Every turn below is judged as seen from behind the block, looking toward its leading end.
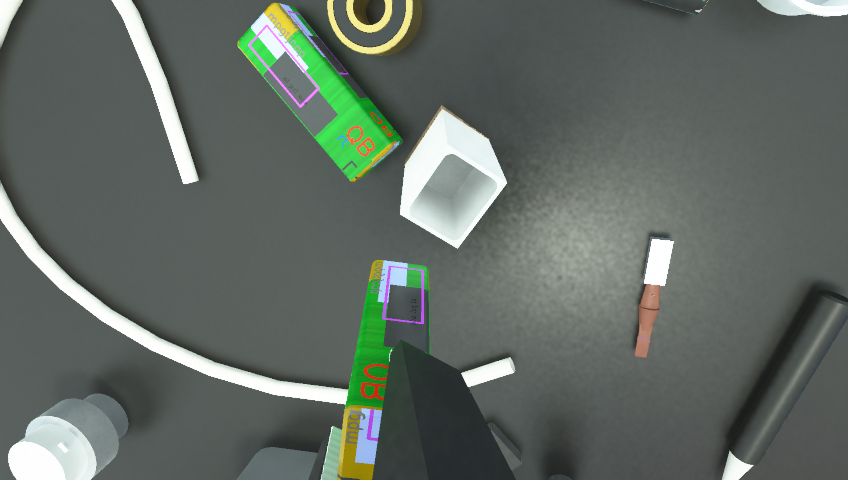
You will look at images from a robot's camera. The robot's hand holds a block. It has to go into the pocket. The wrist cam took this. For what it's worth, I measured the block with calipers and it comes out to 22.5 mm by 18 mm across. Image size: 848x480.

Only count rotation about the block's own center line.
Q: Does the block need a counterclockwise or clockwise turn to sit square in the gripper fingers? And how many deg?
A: clockwise, 25 deg
